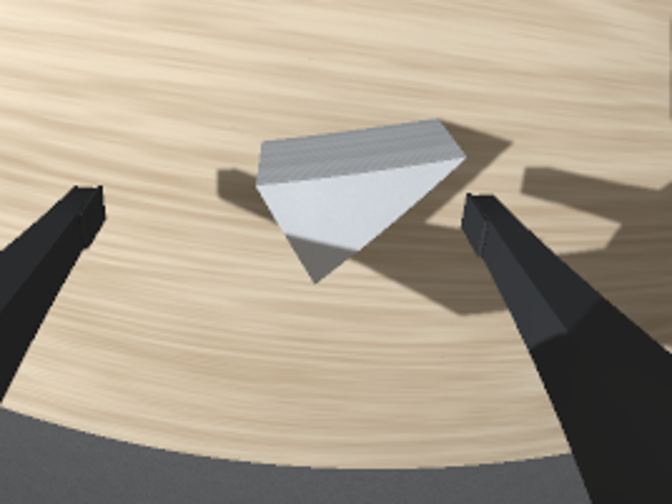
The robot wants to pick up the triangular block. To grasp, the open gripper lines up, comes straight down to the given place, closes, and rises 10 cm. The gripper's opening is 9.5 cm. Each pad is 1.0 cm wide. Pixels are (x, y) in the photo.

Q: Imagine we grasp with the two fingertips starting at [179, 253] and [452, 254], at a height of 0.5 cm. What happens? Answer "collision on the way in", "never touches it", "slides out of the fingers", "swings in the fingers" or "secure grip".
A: never touches it
